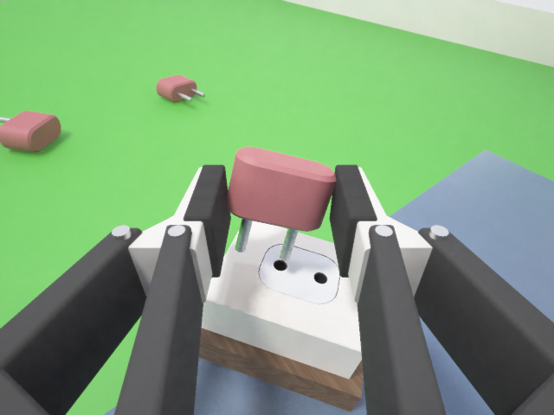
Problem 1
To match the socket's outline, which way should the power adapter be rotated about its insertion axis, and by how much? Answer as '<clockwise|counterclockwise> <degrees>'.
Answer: clockwise 15
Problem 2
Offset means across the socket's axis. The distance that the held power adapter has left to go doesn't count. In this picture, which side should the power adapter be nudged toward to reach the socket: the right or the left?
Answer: It should be nudged toward the right.
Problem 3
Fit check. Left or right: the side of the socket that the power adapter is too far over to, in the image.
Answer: Left
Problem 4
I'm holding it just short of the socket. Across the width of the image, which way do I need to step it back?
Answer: To the right.
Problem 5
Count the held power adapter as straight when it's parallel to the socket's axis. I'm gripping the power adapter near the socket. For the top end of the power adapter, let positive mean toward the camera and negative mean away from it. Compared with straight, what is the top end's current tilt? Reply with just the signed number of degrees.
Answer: -15
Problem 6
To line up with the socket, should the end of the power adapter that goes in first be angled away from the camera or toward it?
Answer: away
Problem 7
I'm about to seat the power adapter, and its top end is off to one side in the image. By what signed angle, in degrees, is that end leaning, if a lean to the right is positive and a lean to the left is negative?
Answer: 3°
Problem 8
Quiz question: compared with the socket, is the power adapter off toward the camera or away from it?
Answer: Toward it
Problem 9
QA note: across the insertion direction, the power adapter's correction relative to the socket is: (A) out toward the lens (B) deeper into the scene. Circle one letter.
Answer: B
